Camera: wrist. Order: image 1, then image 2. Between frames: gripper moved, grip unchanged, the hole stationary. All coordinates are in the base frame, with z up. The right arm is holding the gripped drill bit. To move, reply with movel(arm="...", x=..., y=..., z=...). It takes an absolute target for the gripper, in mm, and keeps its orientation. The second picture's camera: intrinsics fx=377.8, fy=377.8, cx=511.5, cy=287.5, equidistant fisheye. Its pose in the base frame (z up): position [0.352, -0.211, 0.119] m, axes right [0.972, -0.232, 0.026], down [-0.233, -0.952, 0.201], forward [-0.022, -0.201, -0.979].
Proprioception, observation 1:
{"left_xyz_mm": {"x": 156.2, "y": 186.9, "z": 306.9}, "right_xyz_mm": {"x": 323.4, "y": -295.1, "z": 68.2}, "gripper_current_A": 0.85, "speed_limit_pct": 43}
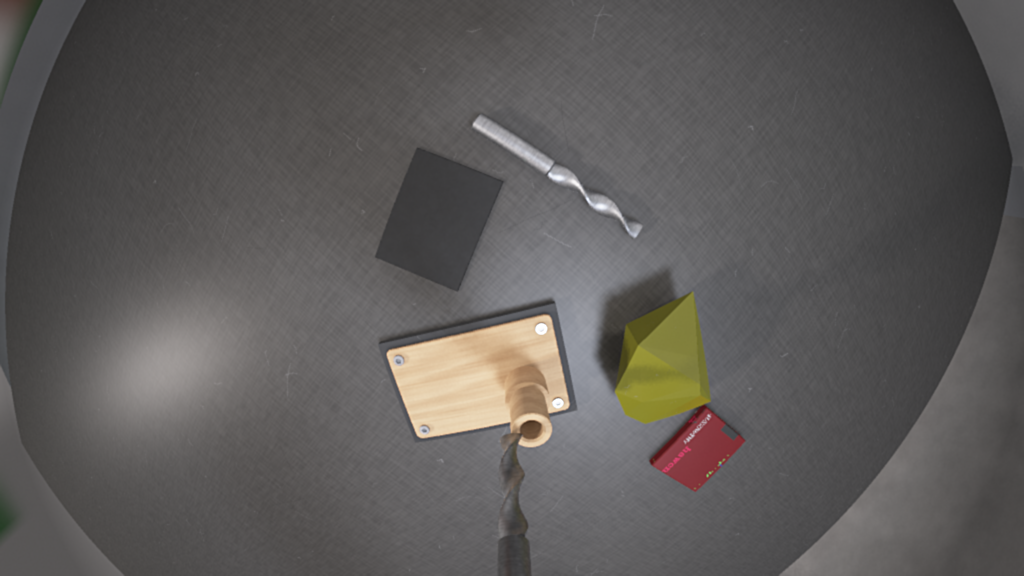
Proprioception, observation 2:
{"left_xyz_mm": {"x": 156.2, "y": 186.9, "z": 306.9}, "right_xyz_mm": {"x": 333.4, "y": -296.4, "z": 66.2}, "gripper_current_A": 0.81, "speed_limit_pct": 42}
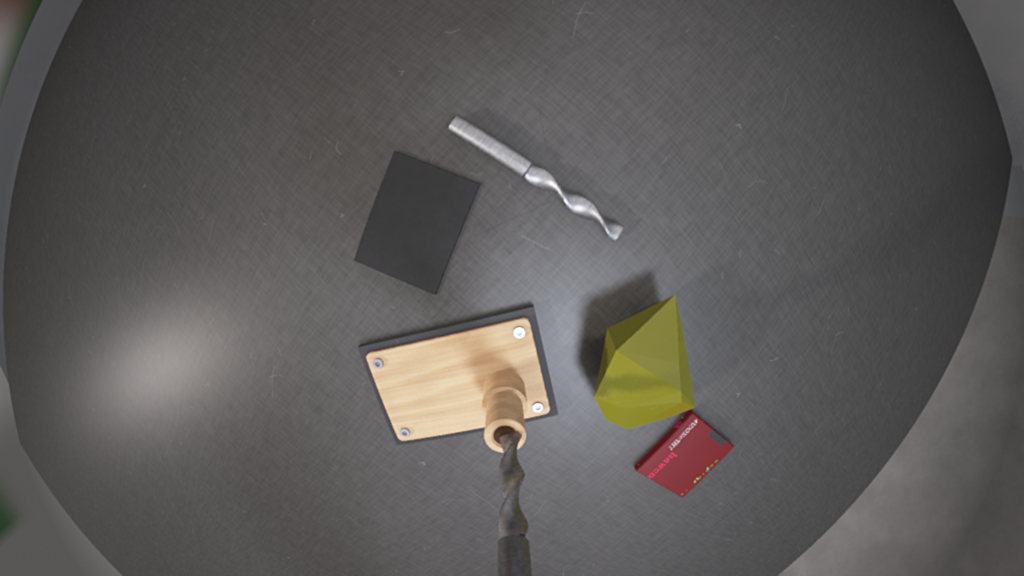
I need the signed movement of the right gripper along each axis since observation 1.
{"x": 10.0, "y": -1.3, "z": -2.0}
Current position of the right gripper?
{"x": 333.4, "y": -296.4, "z": 66.2}
